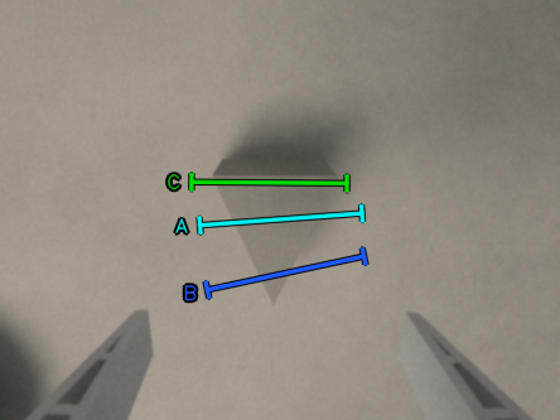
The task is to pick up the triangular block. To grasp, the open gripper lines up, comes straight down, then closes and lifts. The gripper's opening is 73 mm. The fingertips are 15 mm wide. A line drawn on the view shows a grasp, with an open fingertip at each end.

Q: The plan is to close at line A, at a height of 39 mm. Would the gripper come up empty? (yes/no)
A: no
